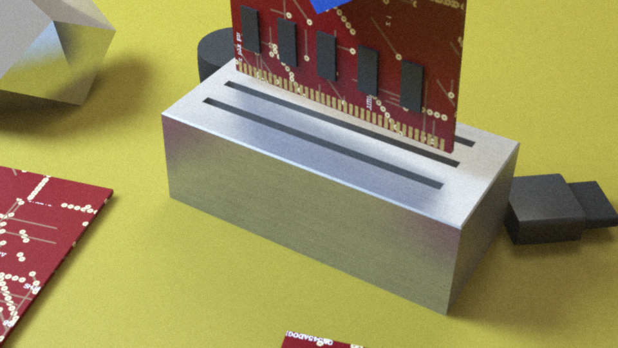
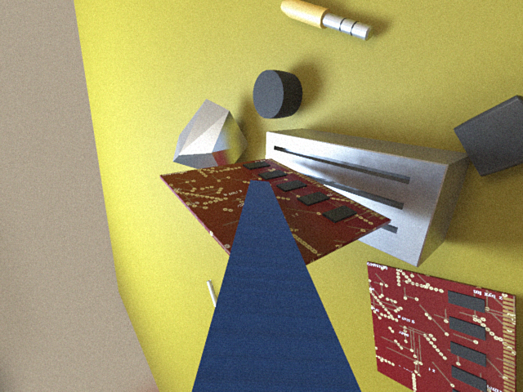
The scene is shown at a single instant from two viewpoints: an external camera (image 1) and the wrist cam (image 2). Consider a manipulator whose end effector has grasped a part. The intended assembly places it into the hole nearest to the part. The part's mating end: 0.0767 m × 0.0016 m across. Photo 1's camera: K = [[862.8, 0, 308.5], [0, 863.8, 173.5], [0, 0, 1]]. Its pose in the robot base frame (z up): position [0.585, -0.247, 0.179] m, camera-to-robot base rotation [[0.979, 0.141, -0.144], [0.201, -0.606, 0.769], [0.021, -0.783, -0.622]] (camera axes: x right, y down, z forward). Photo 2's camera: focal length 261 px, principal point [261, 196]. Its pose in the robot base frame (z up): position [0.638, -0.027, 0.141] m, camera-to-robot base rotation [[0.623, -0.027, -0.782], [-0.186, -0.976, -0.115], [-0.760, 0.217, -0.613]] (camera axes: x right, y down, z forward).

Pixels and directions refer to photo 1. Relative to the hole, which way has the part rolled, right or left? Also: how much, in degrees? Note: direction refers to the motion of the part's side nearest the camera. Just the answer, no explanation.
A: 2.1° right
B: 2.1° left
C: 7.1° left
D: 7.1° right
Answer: C
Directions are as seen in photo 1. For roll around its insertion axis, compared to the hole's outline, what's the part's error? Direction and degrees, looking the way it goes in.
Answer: Clockwise 7.1°
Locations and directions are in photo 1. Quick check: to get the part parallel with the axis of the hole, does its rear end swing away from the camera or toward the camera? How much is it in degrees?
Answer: toward, 1.5°
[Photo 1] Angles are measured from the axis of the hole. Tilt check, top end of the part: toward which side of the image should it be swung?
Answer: Right
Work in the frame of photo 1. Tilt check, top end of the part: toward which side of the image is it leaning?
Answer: Left
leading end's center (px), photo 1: [336, 108]
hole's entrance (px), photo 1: [335, 121]
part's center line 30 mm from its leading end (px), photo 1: [335, 14]
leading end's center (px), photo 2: [319, 183]
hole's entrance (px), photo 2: [324, 181]
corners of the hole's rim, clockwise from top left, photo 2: [273, 163], [403, 203], [401, 209], [272, 168]
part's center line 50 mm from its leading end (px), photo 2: [233, 206]
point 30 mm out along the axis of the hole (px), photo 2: [283, 194]
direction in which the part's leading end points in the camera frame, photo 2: [0.80, -0.20, 0.57]
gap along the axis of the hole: 5 mm
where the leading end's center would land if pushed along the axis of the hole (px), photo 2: [325, 182]
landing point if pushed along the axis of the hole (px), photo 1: [336, 121]
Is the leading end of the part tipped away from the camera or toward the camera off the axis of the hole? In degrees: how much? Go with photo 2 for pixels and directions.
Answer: toward, 2.8°
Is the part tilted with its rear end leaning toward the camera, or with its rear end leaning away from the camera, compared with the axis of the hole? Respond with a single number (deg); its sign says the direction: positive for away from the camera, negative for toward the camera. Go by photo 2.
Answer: 2.8
